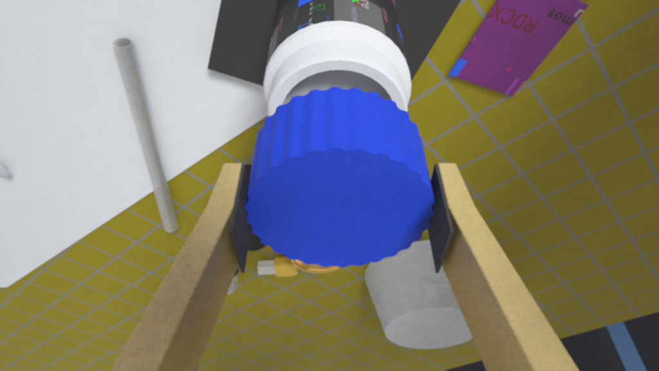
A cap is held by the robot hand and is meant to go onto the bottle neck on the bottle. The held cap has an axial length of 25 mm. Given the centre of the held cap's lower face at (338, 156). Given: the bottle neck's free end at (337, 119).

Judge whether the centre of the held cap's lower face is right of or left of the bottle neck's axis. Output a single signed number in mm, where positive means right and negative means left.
0.0
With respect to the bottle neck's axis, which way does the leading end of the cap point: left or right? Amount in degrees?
0°
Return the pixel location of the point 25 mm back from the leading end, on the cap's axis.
(339, 216)
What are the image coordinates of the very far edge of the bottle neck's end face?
(338, 166)
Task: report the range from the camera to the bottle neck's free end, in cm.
15.7 cm
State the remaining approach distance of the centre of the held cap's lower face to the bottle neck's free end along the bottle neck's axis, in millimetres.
19.0 mm
